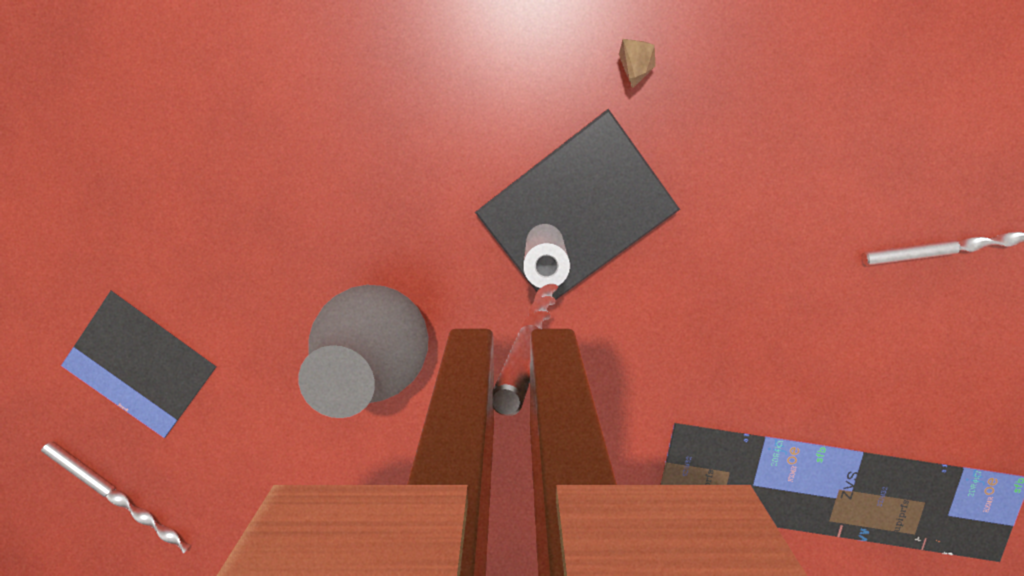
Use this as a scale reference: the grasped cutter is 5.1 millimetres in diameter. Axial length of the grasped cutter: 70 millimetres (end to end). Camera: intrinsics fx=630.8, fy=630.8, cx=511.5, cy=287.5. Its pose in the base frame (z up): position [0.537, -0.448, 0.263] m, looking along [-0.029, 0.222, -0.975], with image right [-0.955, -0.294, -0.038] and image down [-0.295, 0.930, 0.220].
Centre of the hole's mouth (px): (546, 266)
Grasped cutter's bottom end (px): (548, 289)
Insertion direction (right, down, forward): [0.04, -0.22, 0.97]
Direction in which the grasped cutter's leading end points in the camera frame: [0.15, -0.23, 0.96]
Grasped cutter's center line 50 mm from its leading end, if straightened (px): (554, 352)
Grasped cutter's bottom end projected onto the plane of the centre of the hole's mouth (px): (547, 275)

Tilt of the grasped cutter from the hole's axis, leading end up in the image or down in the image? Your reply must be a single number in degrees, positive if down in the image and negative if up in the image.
-1

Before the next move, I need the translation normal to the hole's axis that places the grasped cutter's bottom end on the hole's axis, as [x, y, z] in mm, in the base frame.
[1.2, -2.6, 0.0]

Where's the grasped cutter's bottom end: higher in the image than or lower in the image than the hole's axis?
Lower

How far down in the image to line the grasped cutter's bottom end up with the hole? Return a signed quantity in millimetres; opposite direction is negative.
-2.8

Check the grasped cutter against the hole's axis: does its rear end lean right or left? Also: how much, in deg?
Left, 6°

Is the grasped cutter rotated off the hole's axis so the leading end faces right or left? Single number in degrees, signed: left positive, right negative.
-6

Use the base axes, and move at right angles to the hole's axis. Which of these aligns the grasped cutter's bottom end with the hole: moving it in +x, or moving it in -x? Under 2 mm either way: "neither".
neither

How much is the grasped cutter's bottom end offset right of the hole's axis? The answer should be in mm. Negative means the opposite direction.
+0.4
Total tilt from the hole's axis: 6°
